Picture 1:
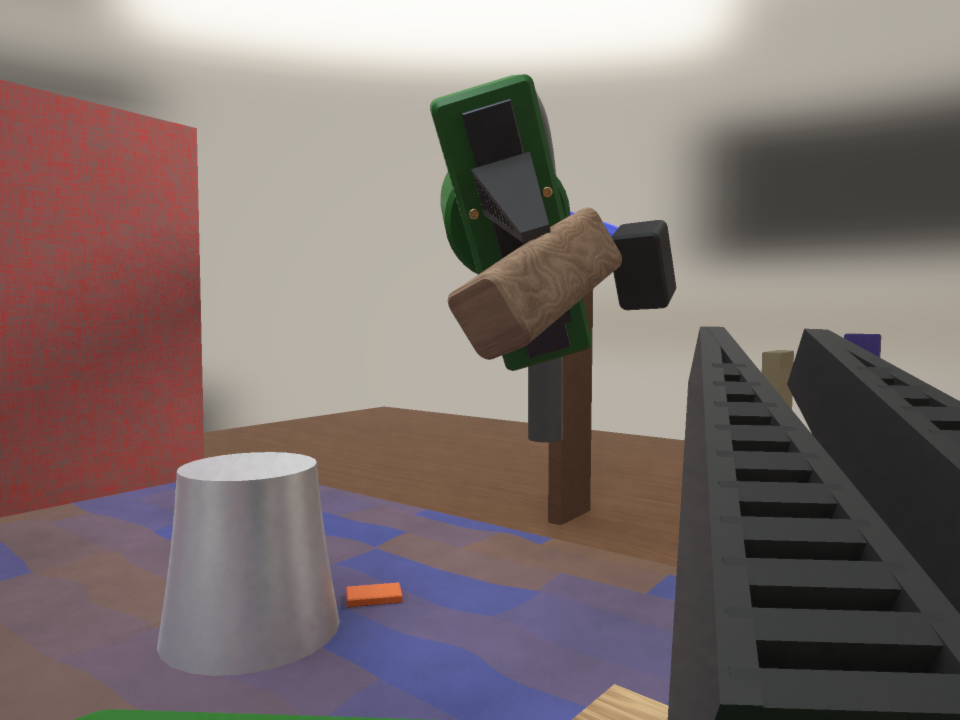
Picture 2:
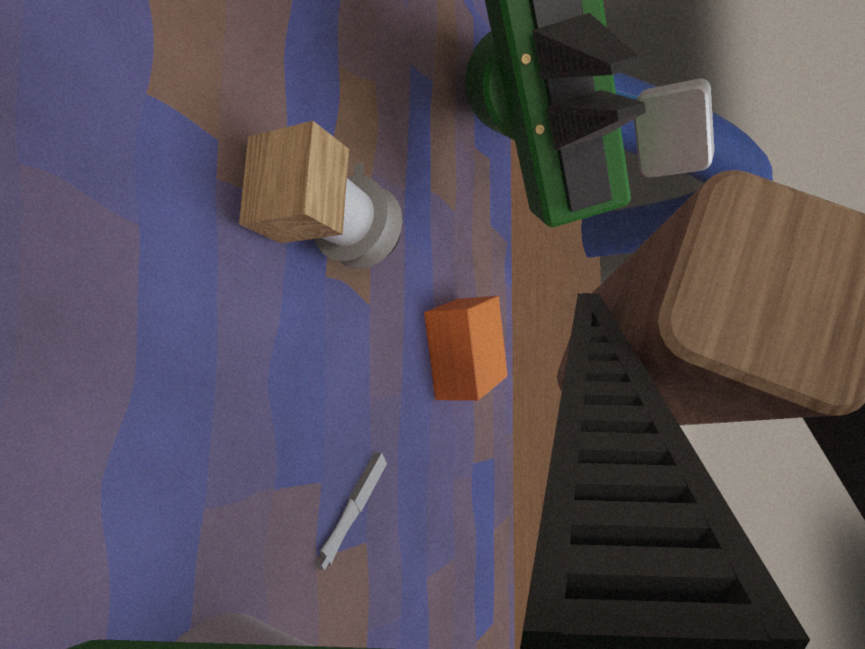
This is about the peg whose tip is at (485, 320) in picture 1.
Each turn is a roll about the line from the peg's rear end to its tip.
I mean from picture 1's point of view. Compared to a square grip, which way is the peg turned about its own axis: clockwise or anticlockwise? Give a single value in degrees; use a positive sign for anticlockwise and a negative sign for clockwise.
20.3
